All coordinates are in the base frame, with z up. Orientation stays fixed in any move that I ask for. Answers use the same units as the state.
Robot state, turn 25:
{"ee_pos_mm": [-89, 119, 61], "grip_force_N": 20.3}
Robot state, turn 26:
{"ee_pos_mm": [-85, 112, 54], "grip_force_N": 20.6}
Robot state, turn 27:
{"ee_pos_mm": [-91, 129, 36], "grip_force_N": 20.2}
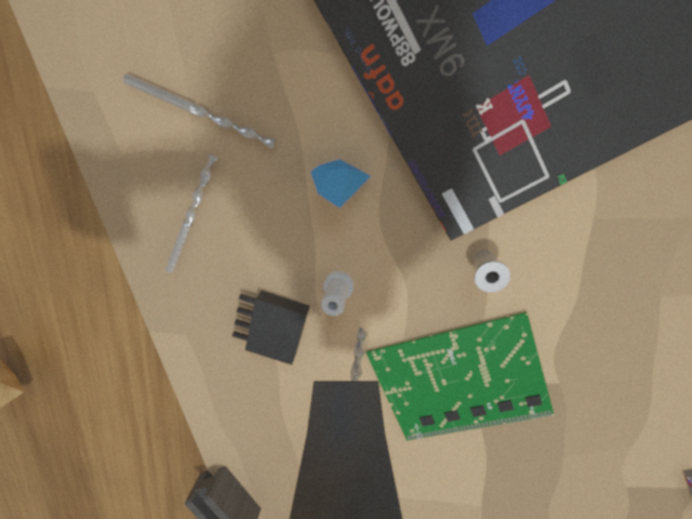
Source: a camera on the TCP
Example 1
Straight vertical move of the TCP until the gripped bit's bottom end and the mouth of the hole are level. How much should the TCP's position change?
[0, 0, -12]
